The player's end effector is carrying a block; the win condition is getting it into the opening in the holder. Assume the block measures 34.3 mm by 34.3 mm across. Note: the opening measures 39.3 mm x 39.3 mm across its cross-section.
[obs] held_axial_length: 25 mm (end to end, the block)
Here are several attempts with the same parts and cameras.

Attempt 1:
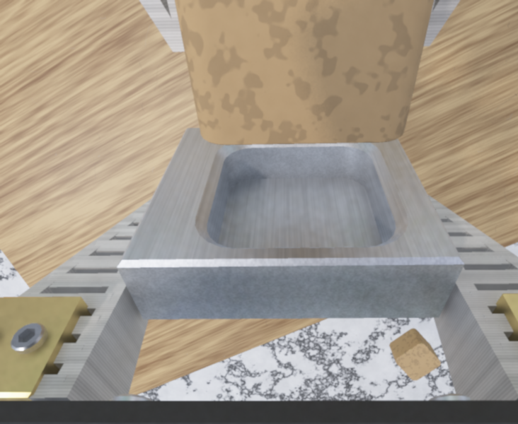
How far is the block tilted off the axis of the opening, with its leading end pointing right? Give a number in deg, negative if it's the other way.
0
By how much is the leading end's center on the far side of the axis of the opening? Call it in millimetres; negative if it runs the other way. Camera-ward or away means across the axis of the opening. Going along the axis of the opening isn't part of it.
0.0
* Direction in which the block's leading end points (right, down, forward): [0.02, 0.77, 0.64]

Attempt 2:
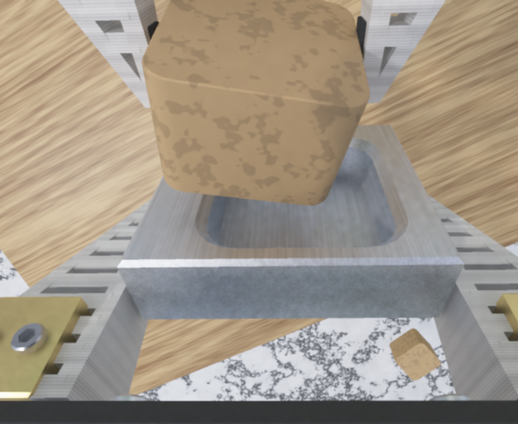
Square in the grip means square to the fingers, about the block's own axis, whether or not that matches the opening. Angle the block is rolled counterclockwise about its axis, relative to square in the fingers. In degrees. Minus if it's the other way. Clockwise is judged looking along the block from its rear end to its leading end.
-1
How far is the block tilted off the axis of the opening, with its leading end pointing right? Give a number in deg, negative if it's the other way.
-10
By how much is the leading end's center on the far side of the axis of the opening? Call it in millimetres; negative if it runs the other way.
5.2
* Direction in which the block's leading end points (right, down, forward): [-0.16, 0.58, 0.80]

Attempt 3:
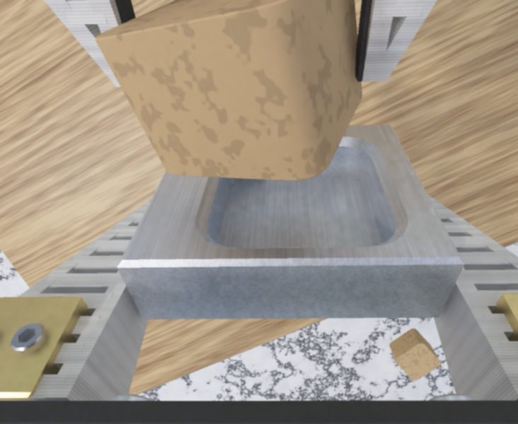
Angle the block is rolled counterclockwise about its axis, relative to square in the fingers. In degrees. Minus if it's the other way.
-22
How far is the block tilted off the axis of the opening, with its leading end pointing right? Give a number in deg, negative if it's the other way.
12
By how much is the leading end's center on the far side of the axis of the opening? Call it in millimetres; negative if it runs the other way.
0.1
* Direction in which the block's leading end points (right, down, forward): [0.22, 0.74, 0.63]

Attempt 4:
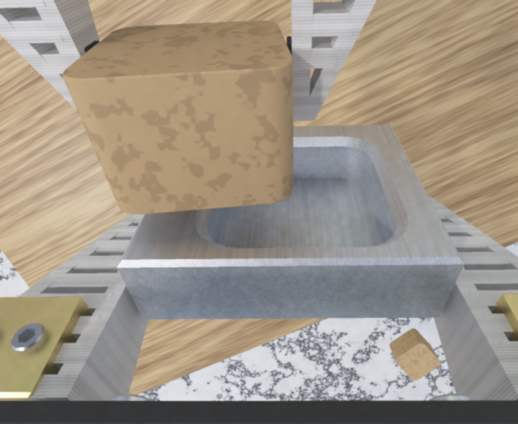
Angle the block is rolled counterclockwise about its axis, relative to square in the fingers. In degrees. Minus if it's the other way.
6
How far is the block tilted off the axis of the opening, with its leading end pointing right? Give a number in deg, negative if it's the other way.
0
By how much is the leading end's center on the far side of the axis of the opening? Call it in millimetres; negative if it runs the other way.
2.7
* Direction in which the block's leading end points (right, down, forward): [0.02, 0.77, 0.64]

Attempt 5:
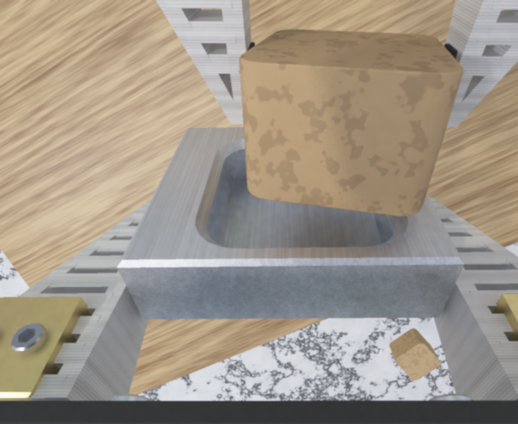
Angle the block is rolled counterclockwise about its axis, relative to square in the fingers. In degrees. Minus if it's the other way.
-10
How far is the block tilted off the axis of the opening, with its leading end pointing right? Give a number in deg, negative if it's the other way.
-1
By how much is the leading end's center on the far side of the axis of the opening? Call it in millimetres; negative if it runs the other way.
1.2
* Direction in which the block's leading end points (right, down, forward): [-0.01, 0.81, 0.59]

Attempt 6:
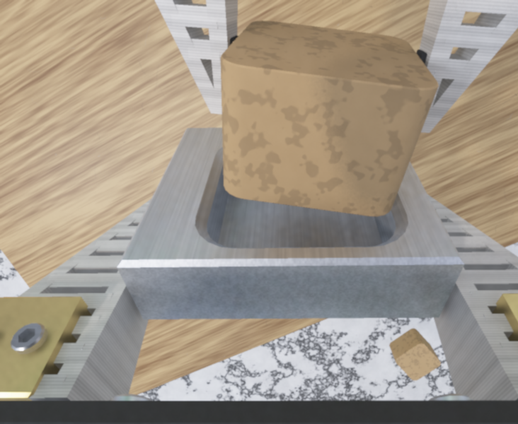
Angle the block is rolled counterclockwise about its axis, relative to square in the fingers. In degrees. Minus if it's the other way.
0
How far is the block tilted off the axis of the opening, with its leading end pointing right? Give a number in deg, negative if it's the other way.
-6
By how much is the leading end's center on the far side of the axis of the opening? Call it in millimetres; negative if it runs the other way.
2.2
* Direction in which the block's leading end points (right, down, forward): [-0.09, 0.77, 0.64]

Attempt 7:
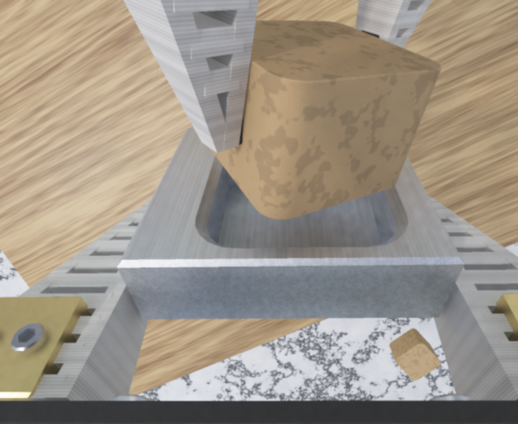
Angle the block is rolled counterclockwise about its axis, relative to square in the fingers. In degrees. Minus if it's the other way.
-15
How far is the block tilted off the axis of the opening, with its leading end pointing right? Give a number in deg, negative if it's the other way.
-8
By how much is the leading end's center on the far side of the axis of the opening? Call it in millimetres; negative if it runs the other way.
1.8
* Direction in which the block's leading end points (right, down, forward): [-0.11, 0.76, 0.64]

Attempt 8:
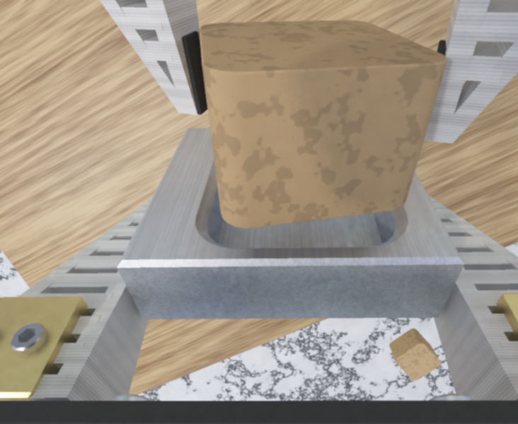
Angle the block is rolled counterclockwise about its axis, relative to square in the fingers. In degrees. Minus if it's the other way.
31
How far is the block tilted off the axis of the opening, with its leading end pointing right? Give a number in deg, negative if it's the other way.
-2
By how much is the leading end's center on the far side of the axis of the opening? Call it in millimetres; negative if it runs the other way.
-5.1
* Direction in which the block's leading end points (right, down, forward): [-0.01, 0.79, 0.62]
